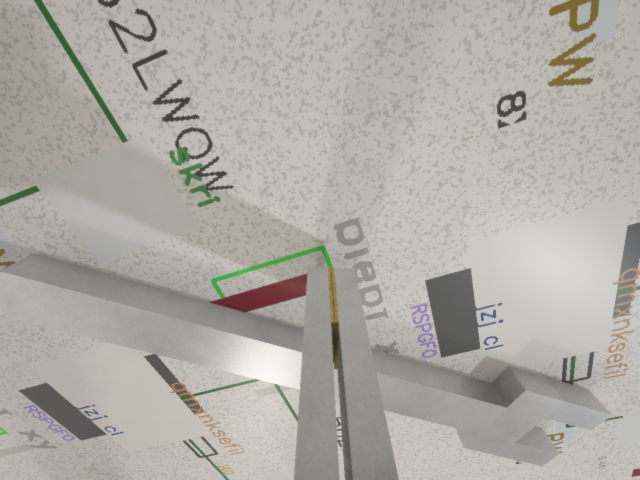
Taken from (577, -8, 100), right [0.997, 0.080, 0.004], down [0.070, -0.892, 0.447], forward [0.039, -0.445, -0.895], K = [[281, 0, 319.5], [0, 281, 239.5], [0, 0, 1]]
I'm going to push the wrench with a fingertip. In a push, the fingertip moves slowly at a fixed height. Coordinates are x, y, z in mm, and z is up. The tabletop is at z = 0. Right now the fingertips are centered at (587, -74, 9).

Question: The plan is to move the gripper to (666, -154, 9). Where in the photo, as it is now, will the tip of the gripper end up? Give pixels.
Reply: (464, 419)

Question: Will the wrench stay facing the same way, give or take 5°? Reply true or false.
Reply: false
